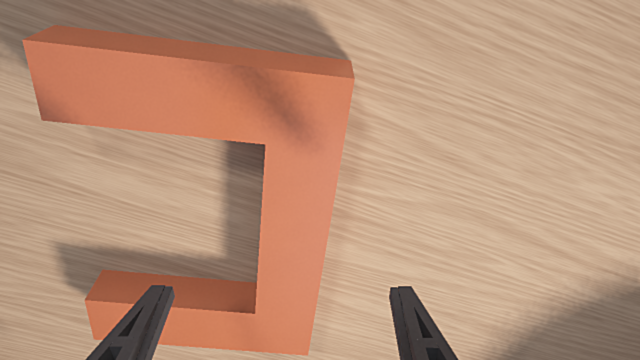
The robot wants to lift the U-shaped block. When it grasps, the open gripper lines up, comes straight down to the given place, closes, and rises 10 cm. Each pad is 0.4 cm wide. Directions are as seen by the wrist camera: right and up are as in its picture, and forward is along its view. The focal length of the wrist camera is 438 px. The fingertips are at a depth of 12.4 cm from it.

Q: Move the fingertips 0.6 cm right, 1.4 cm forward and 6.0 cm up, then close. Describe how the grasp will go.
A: A finger hits the U-shaped block on the way in.

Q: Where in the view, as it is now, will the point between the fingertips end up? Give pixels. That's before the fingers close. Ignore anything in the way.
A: (305, 88)

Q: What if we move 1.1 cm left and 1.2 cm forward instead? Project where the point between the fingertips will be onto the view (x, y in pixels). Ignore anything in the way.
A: (250, 281)

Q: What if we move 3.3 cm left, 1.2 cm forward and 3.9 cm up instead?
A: (178, 156)

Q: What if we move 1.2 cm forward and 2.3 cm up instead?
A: (285, 207)
